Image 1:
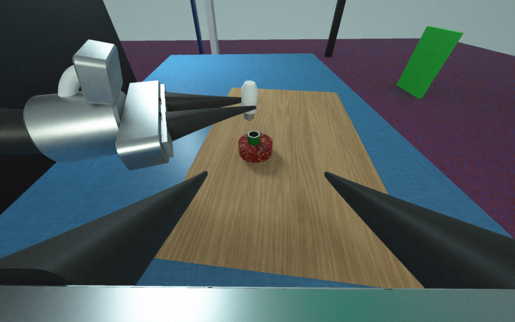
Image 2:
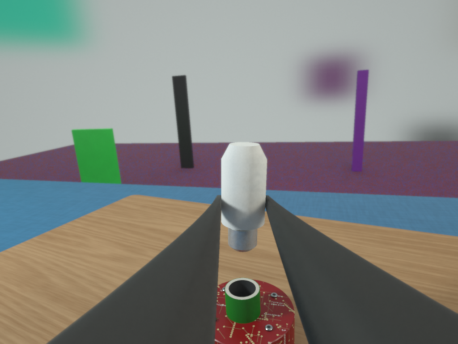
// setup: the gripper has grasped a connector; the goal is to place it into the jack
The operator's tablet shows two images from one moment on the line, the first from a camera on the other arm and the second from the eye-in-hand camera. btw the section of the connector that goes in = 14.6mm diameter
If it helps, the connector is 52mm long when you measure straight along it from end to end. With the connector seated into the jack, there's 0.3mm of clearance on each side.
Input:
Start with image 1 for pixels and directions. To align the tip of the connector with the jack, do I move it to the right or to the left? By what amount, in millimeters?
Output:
7.1 mm right
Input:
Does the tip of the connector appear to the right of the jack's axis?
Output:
No
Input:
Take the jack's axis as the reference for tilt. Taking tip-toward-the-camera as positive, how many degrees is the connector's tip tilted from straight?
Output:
-3 degrees
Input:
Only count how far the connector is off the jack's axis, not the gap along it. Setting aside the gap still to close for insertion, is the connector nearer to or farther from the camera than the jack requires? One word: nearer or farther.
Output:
nearer
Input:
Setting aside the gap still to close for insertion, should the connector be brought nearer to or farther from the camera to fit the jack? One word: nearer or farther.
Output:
farther
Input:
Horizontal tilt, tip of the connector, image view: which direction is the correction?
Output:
Right
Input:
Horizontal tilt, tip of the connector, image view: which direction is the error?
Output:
Left
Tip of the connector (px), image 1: [248, 118]
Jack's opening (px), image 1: [253, 134]
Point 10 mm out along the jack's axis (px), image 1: [253, 128]
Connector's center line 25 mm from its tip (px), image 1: [249, 102]
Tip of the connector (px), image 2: [242, 247]
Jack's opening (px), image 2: [242, 288]
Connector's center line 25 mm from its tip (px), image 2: [243, 200]
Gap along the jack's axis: 29.7 mm
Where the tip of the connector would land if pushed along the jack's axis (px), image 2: [244, 297]
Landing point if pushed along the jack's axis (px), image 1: [249, 135]
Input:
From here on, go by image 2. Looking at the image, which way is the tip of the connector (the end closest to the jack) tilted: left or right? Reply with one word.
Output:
left
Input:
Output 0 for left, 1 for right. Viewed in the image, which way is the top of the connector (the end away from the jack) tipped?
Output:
1
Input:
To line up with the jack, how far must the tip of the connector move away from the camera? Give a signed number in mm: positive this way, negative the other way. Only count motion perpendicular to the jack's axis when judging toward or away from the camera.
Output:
+7.7
